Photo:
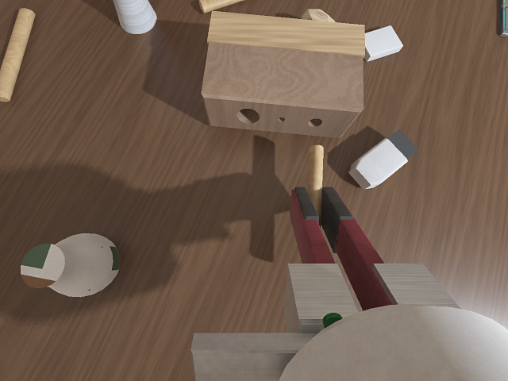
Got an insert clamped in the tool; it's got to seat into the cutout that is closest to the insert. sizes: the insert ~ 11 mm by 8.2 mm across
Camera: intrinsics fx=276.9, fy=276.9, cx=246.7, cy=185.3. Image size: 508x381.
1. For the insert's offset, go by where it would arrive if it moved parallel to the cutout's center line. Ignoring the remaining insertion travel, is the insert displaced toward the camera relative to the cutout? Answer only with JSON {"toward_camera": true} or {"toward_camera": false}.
{"toward_camera": true}

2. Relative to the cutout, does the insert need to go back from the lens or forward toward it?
Back from the lens, 5 mm.

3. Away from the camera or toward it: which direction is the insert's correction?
Away from the camera.

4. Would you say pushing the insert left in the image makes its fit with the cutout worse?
No
